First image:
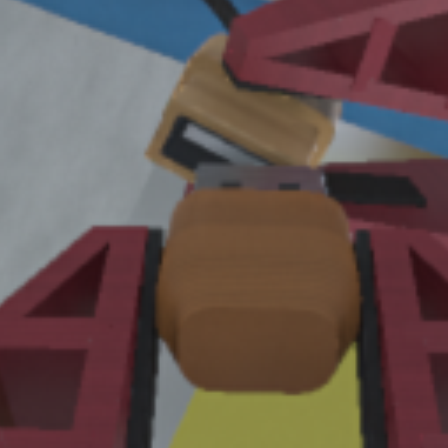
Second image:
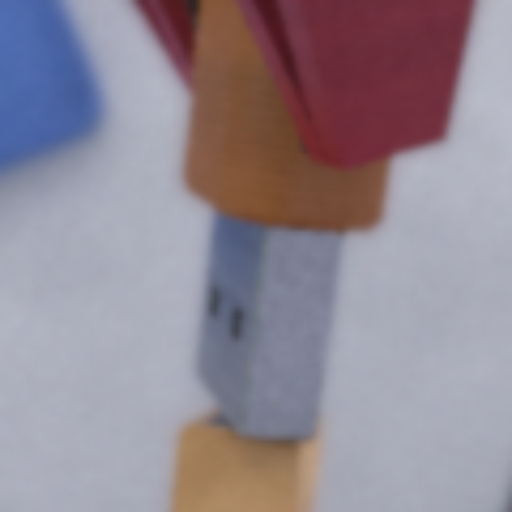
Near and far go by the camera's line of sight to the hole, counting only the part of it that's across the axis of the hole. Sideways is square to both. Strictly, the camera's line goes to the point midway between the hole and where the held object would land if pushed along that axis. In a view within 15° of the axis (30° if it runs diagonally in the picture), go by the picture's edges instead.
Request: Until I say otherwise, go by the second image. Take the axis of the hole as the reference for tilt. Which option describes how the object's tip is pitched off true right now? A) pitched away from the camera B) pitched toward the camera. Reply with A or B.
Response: A
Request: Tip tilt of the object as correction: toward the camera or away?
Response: As correction, the tip should be tilted 9.0° toward the camera.
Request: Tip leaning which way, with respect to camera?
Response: Away from the camera.
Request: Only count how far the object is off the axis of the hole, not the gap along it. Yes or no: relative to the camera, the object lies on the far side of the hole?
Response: No
